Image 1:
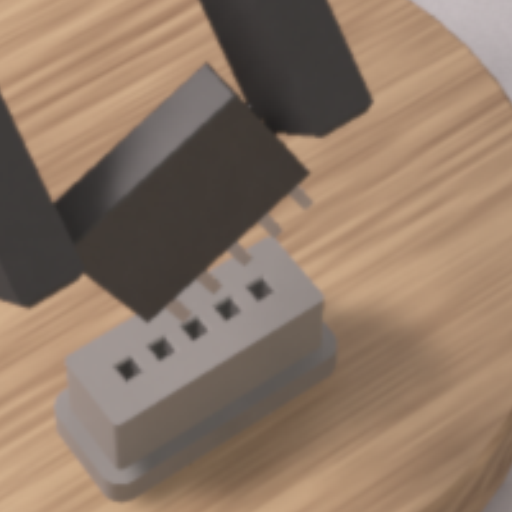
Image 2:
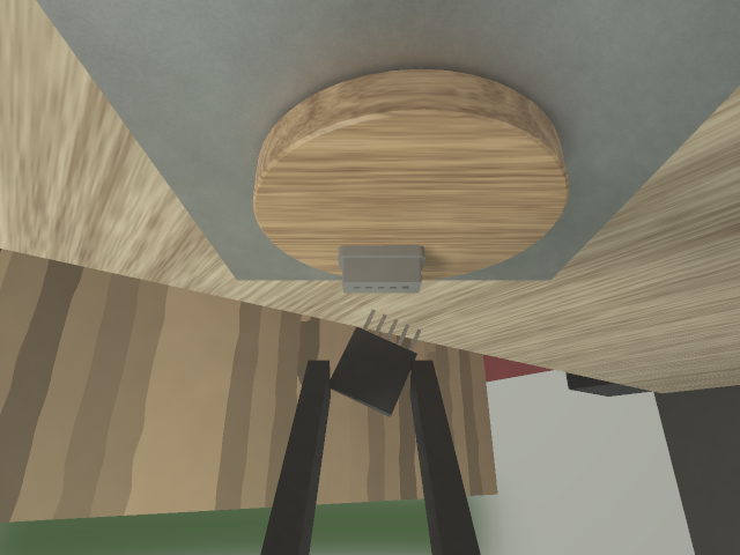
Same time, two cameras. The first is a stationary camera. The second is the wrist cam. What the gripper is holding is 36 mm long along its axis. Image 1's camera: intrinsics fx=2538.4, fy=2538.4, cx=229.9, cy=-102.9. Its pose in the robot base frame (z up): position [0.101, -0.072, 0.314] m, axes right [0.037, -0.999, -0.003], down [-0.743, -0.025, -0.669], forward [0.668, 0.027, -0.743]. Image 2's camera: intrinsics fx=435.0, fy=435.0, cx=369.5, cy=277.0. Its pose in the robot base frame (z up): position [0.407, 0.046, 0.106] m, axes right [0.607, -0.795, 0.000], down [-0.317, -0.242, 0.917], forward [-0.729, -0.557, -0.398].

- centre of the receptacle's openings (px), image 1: [195, 328]
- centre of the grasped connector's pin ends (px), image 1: [245, 258]
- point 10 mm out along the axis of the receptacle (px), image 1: [194, 284]
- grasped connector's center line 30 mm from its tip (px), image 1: [153, 175]
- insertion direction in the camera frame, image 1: [0.00, 0.67, 0.74]
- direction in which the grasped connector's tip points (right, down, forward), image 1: [0.35, 0.43, 0.83]
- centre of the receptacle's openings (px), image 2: [381, 287]
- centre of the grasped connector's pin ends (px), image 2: [396, 320]
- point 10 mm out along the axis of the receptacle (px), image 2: [381, 310]
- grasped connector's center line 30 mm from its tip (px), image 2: [365, 387]
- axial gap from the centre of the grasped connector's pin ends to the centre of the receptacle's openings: 13.3 mm
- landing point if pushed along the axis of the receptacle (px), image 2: [395, 289]
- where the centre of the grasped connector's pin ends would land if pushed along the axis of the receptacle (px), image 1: [245, 317]

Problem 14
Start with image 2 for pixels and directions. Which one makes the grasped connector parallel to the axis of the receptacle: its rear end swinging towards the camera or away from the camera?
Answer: away

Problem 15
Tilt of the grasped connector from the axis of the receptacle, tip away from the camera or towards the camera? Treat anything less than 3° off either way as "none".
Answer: none

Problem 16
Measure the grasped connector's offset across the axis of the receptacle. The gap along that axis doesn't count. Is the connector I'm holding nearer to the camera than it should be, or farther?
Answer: It's farther than it should be.

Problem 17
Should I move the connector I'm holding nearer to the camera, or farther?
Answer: I should move it nearer.

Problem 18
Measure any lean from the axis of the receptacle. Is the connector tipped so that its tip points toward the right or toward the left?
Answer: Its tip points toward the right.

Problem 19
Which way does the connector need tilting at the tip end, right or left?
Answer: Left

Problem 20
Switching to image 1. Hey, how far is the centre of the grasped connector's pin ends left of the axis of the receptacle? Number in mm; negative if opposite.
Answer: -6.3

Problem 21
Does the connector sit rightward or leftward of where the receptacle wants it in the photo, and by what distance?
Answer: Rightward, 6.3 mm

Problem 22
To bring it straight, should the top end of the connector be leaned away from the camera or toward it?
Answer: Lean it 14 degrees away from the camera.

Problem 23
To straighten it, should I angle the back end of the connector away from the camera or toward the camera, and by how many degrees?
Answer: Away from the camera, 14 degrees

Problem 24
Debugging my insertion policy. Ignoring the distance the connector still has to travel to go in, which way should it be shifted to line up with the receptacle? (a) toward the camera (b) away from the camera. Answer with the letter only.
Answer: a
